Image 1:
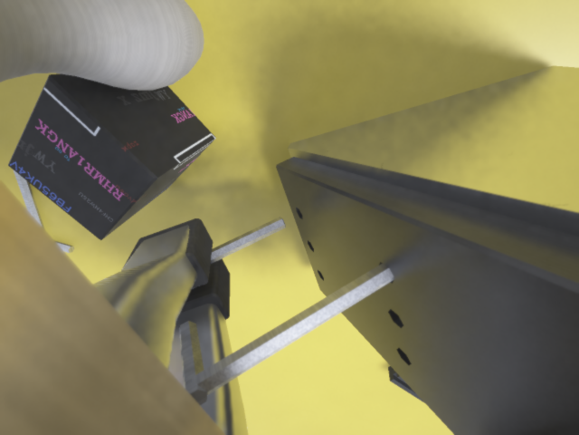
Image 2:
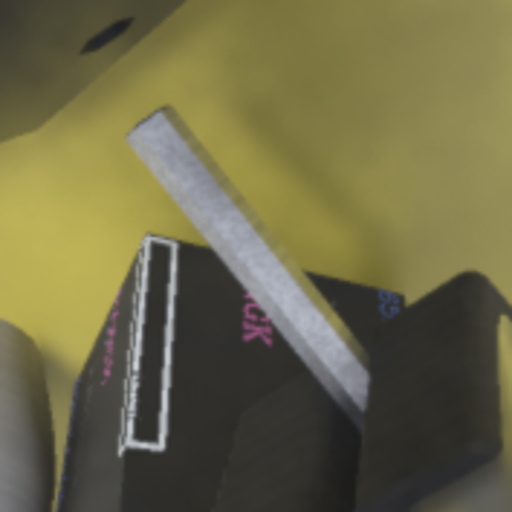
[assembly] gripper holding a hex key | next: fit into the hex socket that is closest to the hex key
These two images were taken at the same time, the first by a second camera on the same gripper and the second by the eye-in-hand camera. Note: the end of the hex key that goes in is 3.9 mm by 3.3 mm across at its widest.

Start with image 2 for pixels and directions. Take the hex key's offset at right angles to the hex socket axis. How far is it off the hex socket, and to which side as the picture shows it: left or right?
1 mm to the left

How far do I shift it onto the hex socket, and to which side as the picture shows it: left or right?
1 mm to the right

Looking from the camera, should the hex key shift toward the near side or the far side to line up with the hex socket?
Far side

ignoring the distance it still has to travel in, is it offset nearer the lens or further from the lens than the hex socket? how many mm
nearer the lens, 1 mm

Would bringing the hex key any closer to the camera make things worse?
Yes

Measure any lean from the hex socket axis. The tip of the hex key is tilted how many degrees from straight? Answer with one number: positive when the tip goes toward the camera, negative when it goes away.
+2.6°
